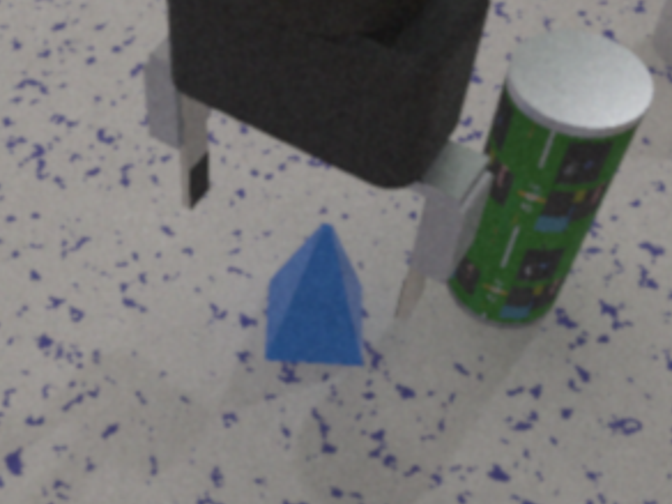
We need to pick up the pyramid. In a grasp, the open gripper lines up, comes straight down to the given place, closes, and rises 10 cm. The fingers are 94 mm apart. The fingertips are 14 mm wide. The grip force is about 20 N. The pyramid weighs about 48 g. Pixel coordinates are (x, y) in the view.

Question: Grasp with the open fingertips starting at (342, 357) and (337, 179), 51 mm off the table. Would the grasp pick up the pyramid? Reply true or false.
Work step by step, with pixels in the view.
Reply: Way in: clear.
The fingers overlap it by 20 mm from their tips.
Width at the pads: 15 mm
Once gripped, the pads press on it about 15° from head-on.
Weight: about 48 g
Center of mass: (317, 298), 4 mm horizontally from the middle of where it's gripped
The pads can hold that.
Answer: true
